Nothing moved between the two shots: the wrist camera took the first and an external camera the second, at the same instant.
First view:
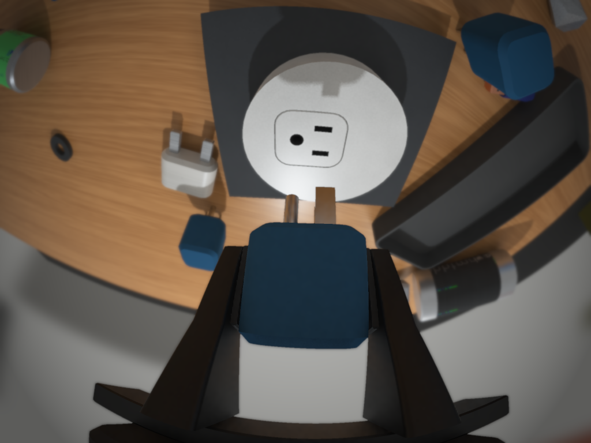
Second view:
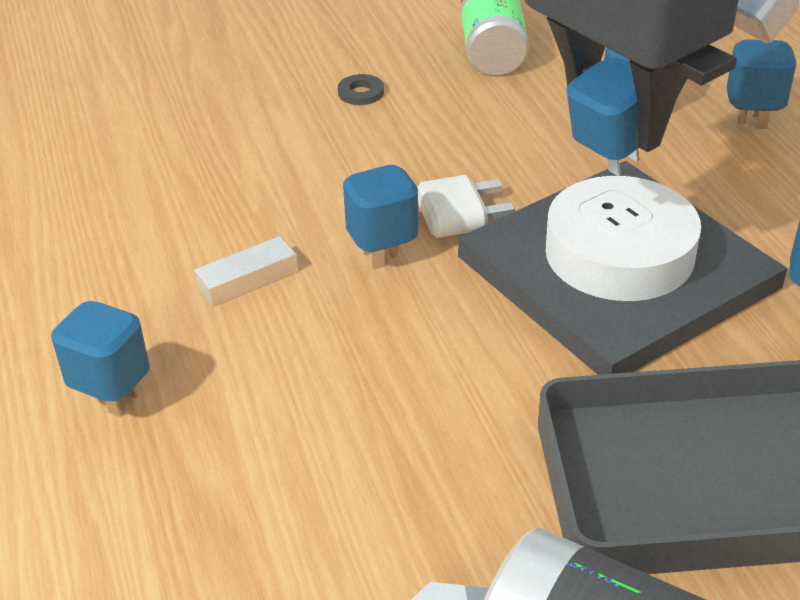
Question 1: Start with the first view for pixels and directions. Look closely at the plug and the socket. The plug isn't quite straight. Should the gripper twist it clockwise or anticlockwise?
clockwise

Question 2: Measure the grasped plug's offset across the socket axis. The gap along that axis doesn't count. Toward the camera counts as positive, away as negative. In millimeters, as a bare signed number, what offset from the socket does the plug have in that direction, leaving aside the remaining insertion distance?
-3.6

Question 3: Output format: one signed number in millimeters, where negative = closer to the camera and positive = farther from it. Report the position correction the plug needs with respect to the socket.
-3.6

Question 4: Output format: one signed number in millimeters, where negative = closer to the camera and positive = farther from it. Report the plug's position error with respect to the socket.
3.6

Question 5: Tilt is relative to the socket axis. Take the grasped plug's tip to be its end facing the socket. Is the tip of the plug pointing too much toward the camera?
Yes

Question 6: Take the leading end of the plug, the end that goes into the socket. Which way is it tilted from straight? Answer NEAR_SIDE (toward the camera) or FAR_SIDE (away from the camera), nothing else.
NEAR_SIDE
